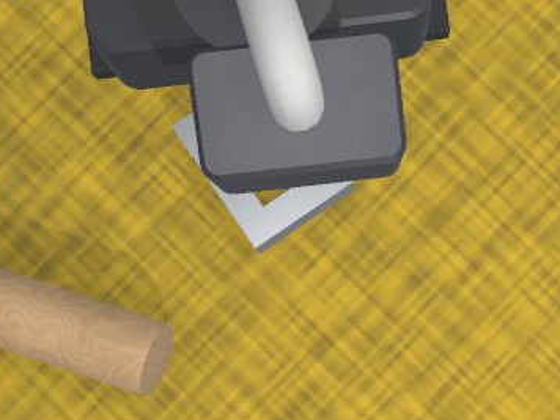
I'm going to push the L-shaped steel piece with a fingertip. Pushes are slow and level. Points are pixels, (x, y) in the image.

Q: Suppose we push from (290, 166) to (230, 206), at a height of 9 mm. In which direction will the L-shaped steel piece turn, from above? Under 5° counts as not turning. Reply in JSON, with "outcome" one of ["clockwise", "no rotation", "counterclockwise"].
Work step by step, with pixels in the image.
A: In the image, it goes mostly left.
The center of mass is at (258, 188).
The push's line passes through the center of mass.
Pushing left, through the center of mass, slides it with almost no turn.
Answer: {"outcome": "no rotation"}
